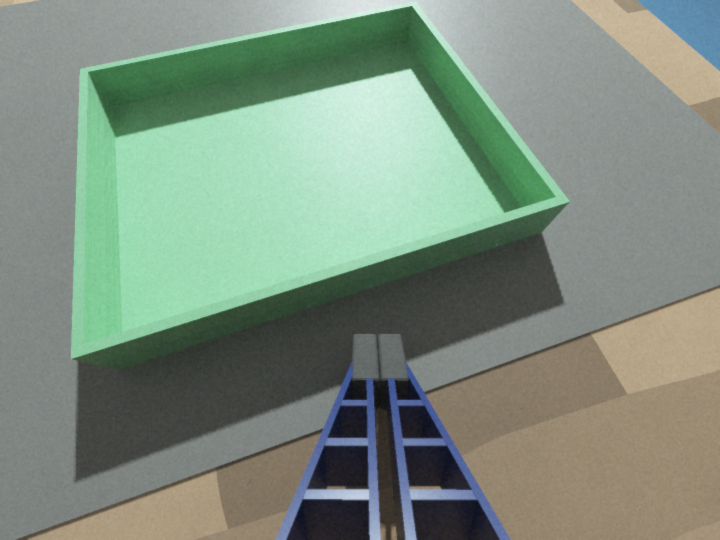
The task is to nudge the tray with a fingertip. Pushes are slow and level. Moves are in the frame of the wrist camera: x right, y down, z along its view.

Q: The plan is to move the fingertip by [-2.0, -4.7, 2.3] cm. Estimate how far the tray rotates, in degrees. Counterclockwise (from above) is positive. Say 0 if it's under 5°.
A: 0
